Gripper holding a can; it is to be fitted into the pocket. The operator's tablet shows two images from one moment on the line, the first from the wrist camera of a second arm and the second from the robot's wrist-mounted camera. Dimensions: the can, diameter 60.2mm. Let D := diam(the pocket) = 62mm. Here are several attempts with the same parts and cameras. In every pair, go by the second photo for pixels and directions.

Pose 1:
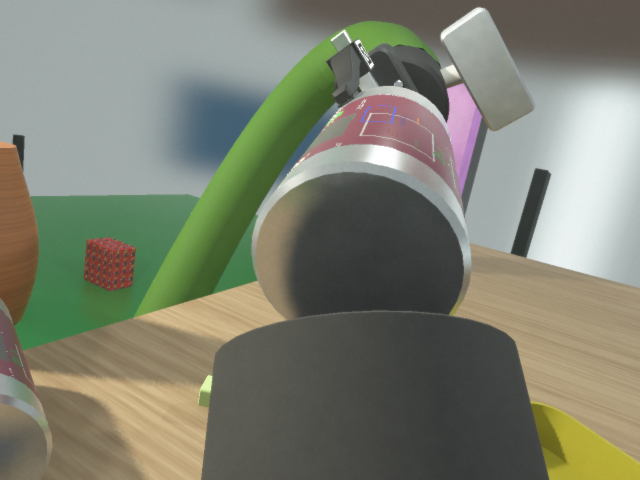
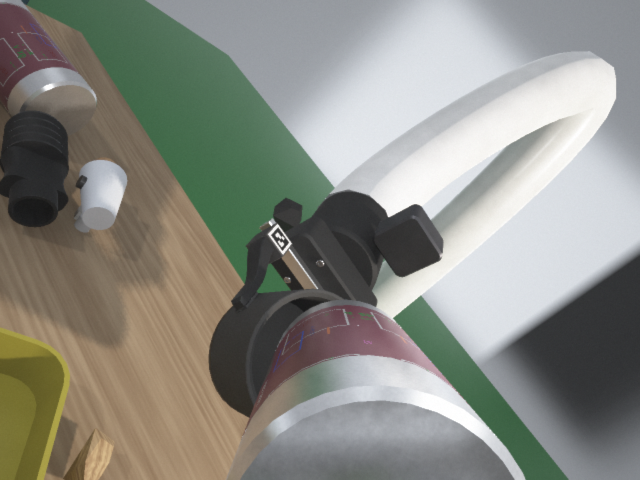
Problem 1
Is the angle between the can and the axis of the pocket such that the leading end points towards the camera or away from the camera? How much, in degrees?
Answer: Away, 29 degrees
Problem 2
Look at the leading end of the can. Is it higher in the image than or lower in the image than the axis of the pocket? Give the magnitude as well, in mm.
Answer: Lower, 0.7 mm

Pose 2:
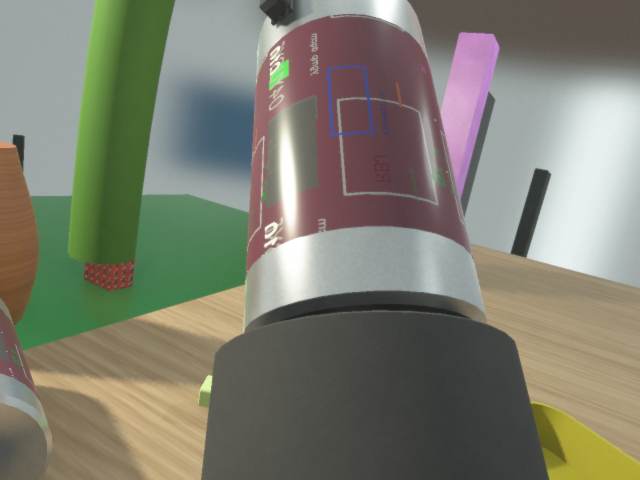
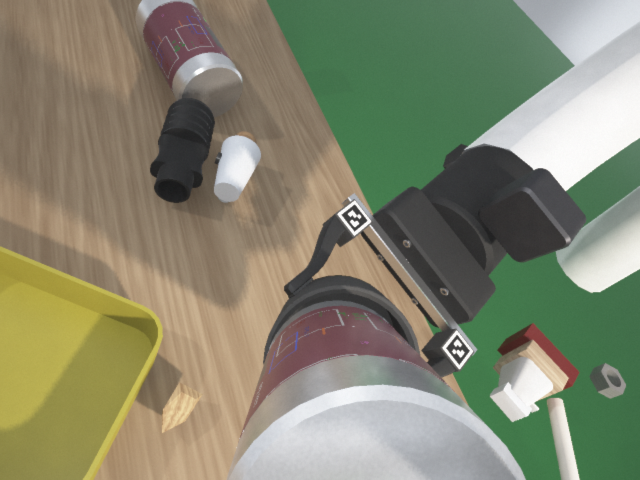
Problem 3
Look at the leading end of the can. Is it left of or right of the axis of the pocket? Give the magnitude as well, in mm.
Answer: Left, 2.8 mm
